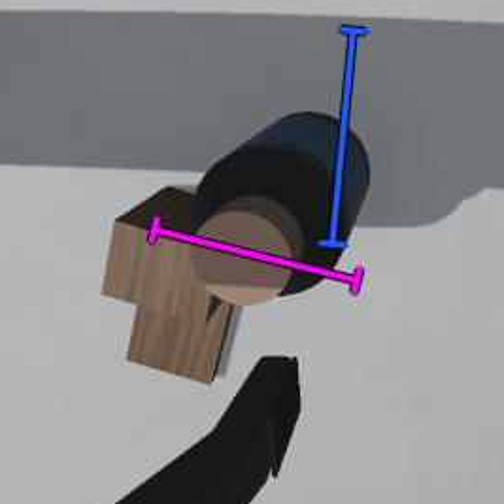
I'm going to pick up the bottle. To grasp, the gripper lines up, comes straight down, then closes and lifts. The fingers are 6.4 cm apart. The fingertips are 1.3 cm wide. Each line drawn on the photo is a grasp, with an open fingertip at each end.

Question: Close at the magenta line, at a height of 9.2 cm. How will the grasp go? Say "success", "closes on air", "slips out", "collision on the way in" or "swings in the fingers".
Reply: success
